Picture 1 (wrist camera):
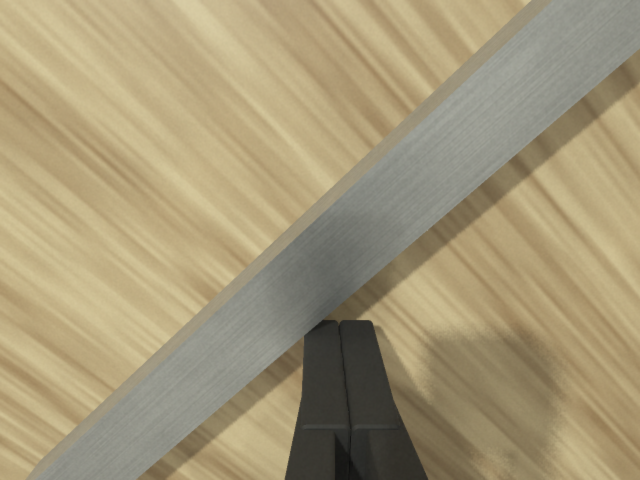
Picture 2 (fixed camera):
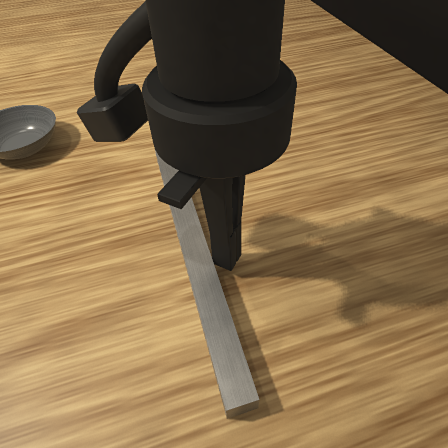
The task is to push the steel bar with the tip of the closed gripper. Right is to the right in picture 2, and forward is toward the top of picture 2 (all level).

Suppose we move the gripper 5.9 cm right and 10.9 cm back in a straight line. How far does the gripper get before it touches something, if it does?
All the way
